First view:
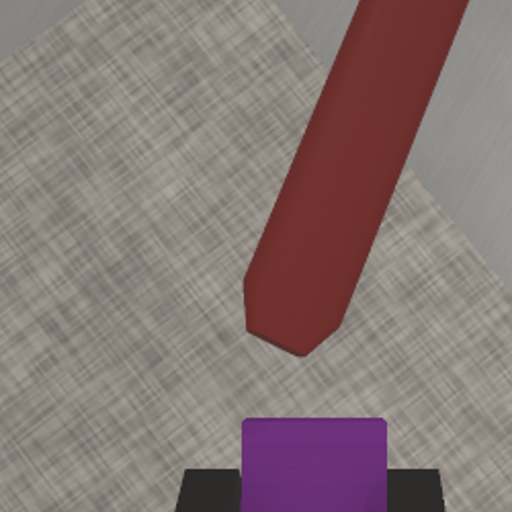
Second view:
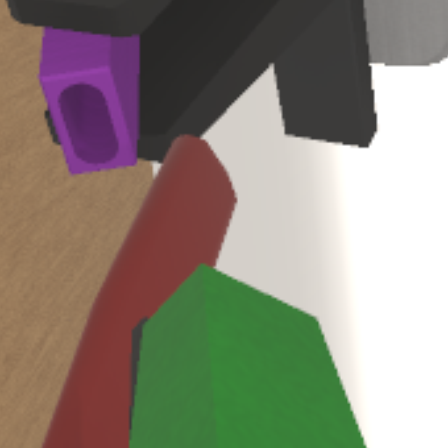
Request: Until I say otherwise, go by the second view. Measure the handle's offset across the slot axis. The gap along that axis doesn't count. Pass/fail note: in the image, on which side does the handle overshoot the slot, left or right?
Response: Right

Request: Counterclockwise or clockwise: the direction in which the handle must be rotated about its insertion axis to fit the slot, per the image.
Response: clockwise

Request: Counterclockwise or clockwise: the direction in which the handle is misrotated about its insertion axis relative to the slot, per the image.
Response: counterclockwise

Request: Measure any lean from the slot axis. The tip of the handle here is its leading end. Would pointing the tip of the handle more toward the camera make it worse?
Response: No

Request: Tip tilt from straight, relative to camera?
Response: 19° away from the camera.

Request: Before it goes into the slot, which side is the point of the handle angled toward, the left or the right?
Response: It's angled toward the right.
